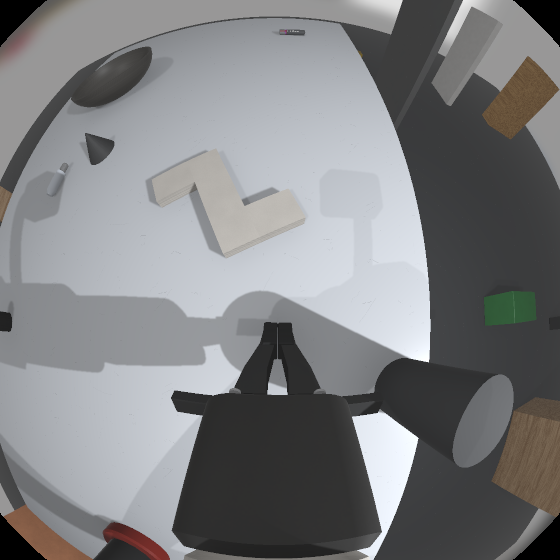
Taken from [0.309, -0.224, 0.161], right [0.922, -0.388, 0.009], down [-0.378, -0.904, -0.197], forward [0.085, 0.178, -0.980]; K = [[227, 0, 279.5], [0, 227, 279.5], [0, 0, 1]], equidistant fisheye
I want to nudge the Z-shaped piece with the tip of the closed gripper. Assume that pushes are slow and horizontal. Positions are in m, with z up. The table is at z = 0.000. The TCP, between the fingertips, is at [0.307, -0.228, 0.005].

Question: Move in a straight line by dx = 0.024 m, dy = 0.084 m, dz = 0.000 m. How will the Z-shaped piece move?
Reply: It slides, and turns counterclockwise by about 10° (seen from above).

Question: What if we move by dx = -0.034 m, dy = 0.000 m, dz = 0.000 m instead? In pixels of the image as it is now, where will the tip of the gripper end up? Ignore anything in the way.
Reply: [232, 348]

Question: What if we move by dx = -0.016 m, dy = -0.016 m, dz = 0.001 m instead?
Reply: [264, 360]

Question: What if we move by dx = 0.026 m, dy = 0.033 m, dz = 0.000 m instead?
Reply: [293, 272]
